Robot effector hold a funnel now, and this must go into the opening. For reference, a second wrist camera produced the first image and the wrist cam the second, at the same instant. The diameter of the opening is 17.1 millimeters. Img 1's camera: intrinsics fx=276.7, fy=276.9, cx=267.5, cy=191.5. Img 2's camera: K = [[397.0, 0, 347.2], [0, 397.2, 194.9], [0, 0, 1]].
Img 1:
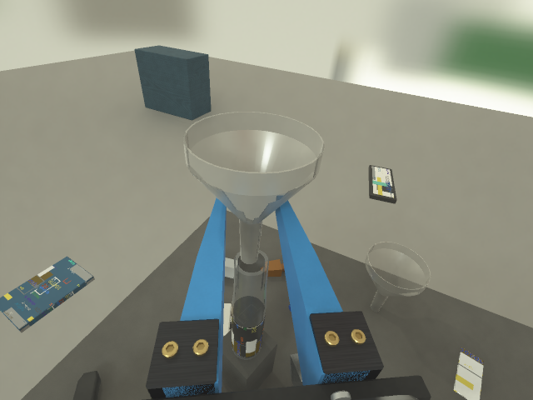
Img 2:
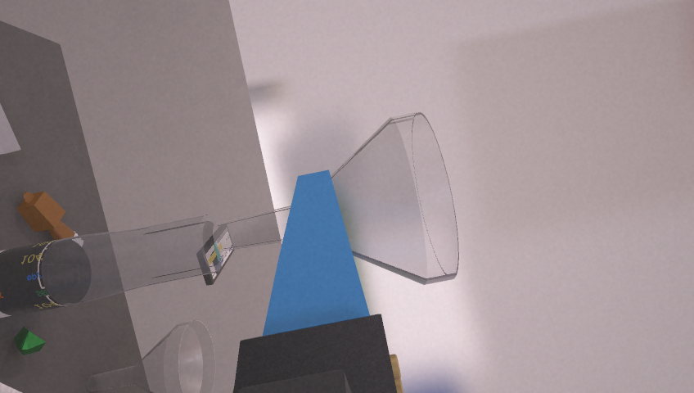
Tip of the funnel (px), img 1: (249, 257)
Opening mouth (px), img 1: (251, 261)
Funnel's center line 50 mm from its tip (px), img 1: (252, 192)
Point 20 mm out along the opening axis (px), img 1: (252, 238)
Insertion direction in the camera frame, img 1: [-0.07, 0.81, 0.59]
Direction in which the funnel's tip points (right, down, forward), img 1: [-0.07, 0.81, 0.59]
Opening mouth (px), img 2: (212, 243)
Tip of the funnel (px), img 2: (218, 237)
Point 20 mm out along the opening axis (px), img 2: (264, 233)
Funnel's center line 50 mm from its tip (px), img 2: (350, 211)
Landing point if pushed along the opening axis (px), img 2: (211, 239)
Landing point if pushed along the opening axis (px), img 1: (249, 260)
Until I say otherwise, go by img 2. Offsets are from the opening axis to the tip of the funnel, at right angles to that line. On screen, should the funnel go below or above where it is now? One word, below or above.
below
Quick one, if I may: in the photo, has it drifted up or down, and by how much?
Up, 1.6 mm
